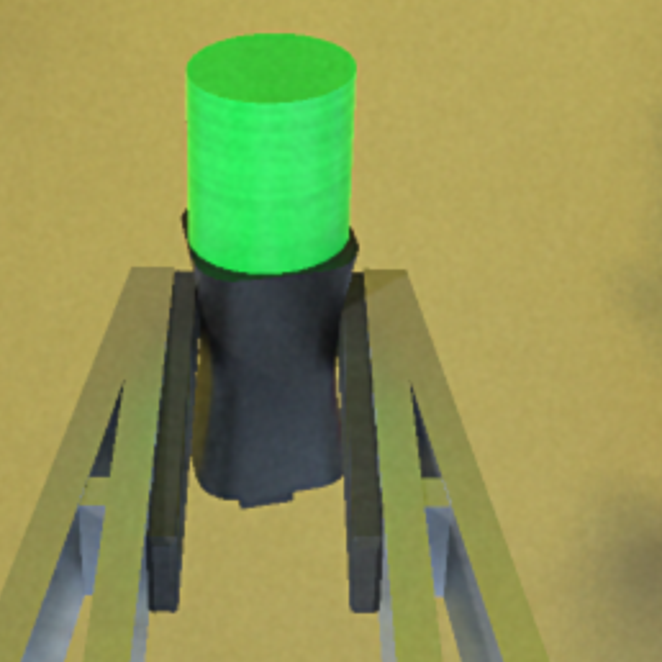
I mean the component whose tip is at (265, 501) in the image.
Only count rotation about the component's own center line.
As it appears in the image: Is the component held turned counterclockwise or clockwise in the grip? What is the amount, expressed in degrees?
13° counterclockwise

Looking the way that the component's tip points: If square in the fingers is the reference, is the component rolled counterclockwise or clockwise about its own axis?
Counterclockwise

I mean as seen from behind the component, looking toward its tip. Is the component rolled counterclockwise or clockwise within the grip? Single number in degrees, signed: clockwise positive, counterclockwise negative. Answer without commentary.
-13
